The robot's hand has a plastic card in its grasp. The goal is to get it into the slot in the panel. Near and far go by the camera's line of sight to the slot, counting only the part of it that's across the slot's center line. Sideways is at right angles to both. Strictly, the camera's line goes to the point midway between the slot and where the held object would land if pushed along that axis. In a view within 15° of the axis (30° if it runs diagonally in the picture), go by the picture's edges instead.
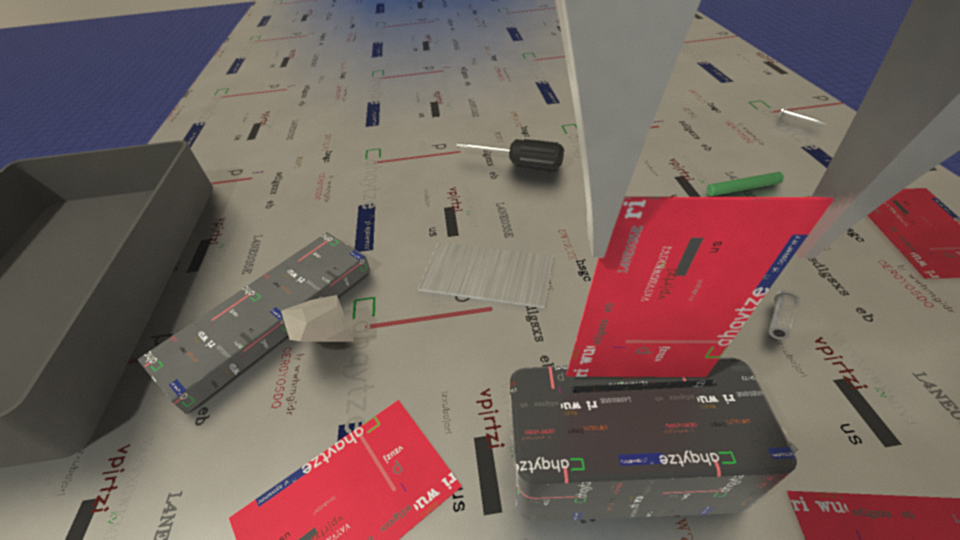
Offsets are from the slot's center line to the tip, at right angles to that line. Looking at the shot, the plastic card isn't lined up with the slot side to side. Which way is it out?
Left

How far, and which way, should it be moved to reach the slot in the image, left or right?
3.9 mm right

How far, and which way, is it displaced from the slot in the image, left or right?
3.9 mm left

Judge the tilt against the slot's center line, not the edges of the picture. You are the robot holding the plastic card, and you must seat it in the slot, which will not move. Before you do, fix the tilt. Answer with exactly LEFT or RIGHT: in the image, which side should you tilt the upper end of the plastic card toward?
LEFT

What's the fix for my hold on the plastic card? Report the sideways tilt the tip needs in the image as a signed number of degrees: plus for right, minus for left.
4°
